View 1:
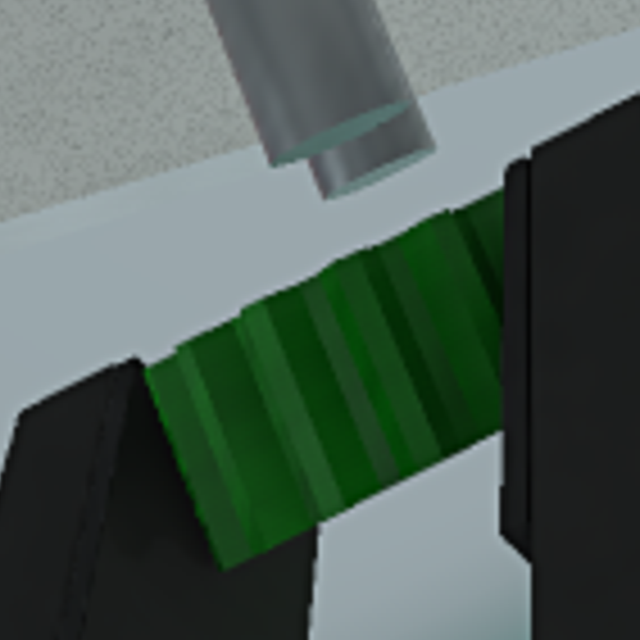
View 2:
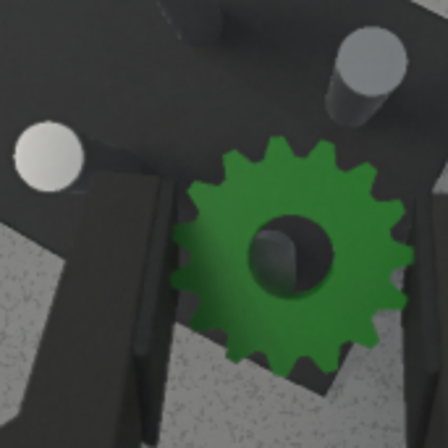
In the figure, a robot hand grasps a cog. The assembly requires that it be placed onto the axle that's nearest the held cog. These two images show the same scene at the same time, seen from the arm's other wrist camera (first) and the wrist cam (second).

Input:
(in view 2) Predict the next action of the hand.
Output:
Move the cog 4.4 mm to the left and 3.2 mm toward the bottom of the picture. Then slide it straight on.
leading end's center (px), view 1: [358, 270]
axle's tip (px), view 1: [340, 134]
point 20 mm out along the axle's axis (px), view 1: [464, 437]
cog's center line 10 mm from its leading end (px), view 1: [420, 419]
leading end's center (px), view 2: [293, 253]
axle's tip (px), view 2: [261, 273]
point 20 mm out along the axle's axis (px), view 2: [256, 282]
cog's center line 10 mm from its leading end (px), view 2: [291, 256]
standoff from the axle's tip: 7.9 mm
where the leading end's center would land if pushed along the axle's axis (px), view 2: [293, 251]
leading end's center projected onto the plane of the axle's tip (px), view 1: [312, 156]
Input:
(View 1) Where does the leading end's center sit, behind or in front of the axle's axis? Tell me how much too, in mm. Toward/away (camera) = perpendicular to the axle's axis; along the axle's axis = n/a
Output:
5.0 mm behind
